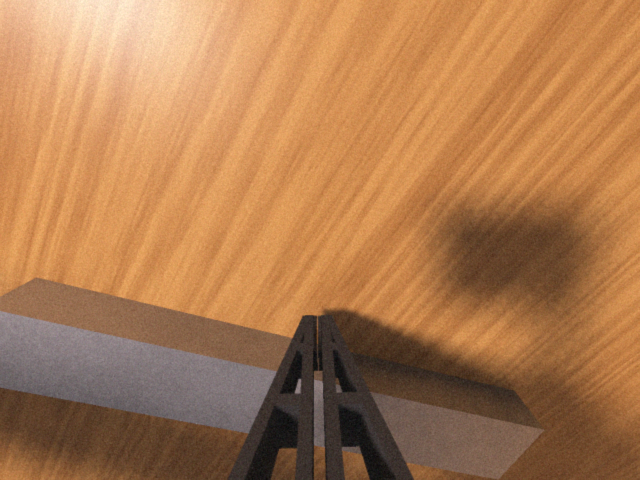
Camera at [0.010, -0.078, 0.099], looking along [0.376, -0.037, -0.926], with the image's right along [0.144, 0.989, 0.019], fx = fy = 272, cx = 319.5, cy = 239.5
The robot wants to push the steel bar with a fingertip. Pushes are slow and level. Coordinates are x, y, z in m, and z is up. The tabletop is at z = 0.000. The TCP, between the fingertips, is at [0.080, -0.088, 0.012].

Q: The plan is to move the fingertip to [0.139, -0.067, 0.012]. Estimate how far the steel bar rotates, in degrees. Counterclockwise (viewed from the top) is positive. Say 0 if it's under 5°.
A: -14

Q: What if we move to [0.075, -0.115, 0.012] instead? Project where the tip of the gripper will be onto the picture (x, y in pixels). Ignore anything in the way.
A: [247, 322]

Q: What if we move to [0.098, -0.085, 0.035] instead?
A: [334, 407]

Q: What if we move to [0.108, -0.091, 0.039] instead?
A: [320, 441]
